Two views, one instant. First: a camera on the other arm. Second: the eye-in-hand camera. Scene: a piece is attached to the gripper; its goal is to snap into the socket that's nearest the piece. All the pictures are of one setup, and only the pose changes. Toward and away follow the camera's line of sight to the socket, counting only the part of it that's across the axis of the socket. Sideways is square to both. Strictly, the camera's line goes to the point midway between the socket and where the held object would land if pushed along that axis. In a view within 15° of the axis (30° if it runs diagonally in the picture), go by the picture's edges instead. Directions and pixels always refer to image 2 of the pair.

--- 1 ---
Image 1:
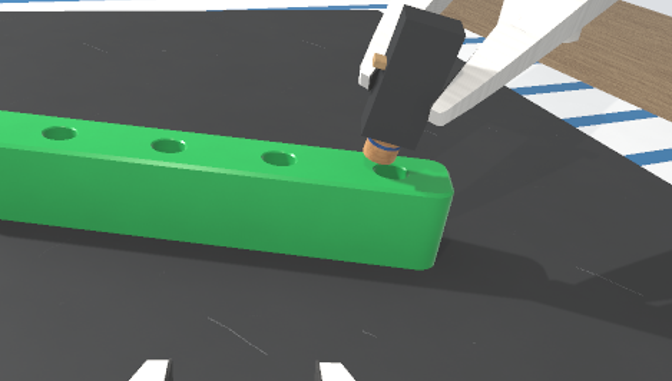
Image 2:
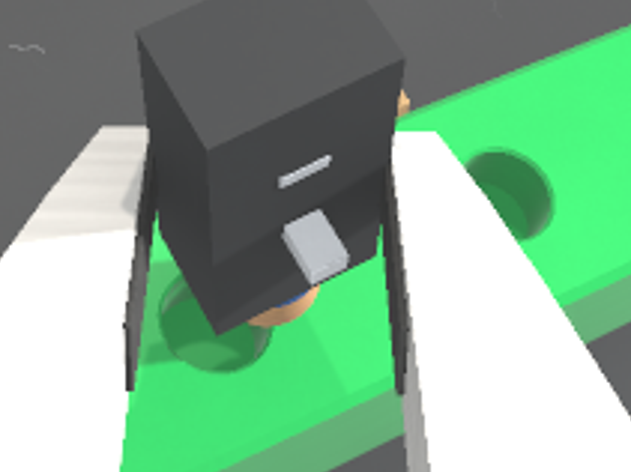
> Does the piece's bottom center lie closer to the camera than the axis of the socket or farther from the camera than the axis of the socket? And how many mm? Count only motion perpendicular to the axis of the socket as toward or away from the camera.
farther, 4.8 mm
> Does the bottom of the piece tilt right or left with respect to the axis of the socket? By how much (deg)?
right, 10°
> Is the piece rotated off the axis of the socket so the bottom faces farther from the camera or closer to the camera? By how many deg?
farther, 4°
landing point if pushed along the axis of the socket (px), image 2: [257, 297]

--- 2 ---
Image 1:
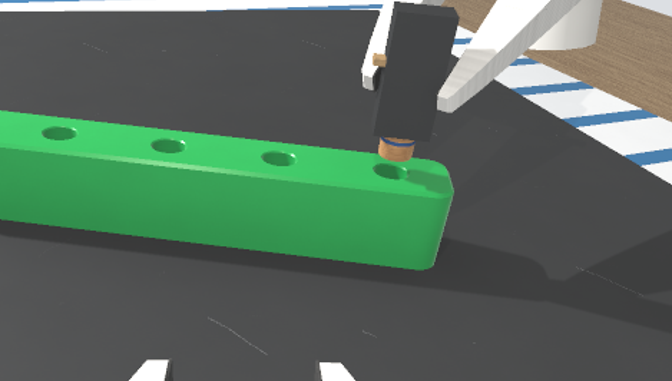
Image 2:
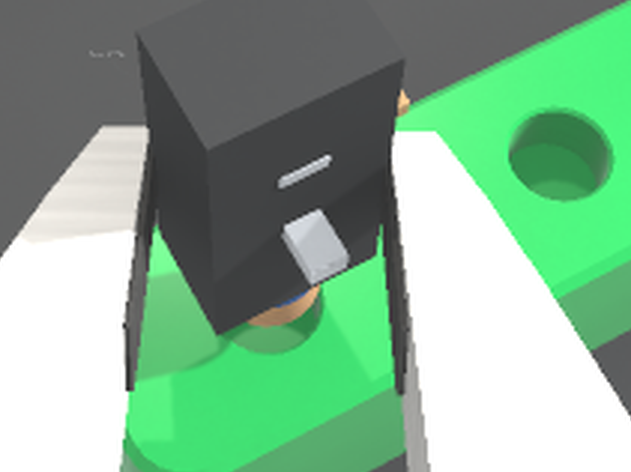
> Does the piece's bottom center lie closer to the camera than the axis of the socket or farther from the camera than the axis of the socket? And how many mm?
0.0 mm
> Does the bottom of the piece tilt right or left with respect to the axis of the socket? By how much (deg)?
0°
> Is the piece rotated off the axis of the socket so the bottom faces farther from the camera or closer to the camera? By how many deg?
0°
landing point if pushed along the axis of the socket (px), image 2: [266, 300]

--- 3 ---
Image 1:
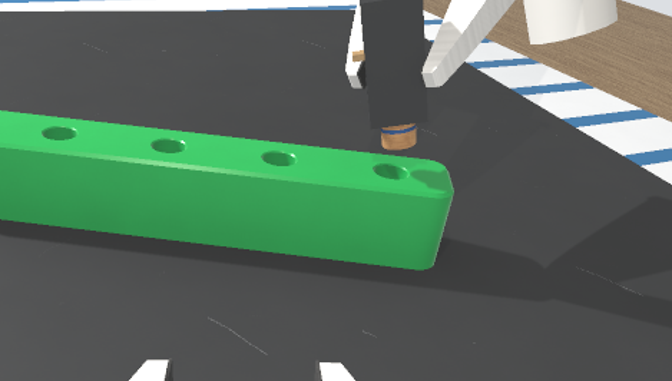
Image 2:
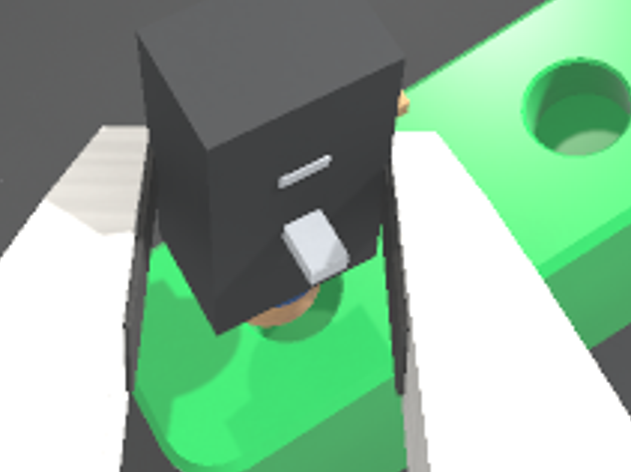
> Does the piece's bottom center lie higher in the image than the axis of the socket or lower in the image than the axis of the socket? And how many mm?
lower, 2.3 mm
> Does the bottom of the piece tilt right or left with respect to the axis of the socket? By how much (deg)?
left, 15°
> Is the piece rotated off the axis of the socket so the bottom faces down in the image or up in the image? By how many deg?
down, 2°
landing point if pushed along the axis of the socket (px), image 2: [288, 307]

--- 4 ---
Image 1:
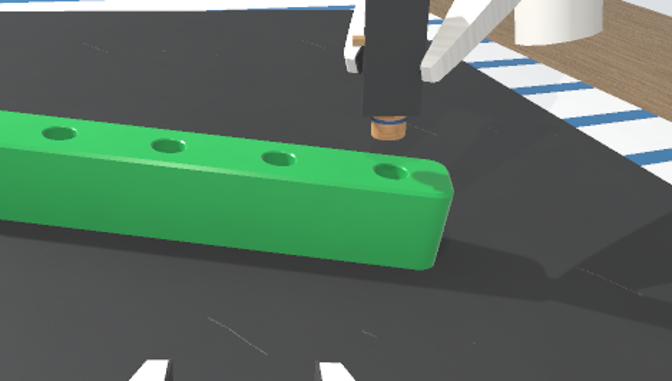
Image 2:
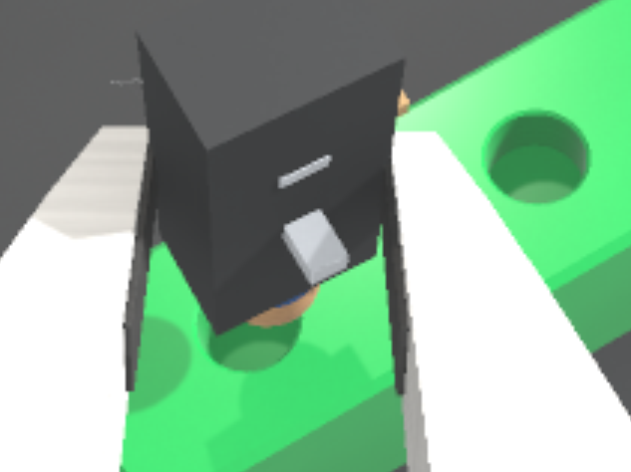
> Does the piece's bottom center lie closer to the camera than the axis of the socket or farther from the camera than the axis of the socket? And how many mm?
closer, 1.6 mm
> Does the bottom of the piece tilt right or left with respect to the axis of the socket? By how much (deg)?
left, 8°
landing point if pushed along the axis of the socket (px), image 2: [280, 320]

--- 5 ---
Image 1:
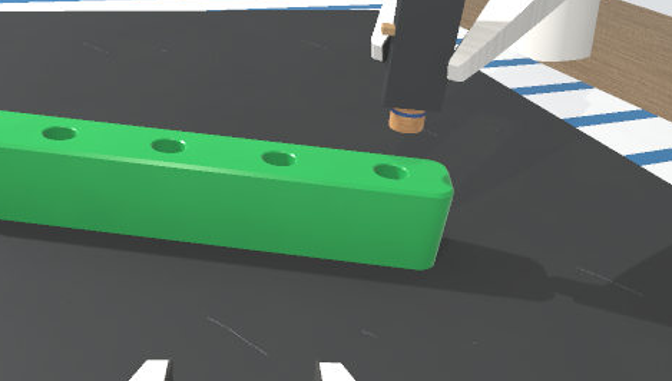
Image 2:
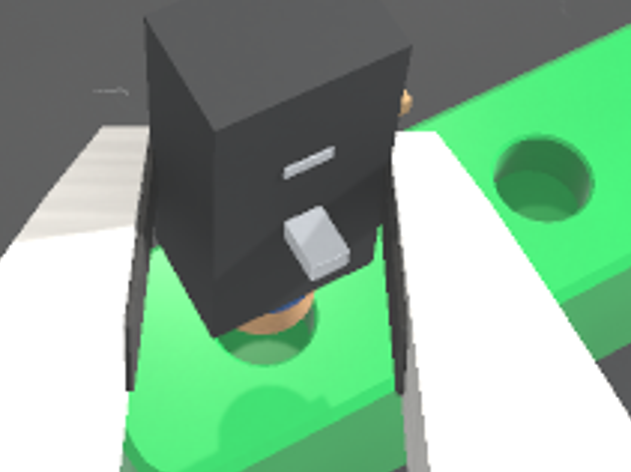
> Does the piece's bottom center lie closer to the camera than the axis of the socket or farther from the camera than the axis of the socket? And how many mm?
closer, 4.1 mm
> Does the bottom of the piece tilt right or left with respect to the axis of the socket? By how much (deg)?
left, 1°
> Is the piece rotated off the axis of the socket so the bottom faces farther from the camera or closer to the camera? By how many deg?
0°
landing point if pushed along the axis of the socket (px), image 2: [260, 345]
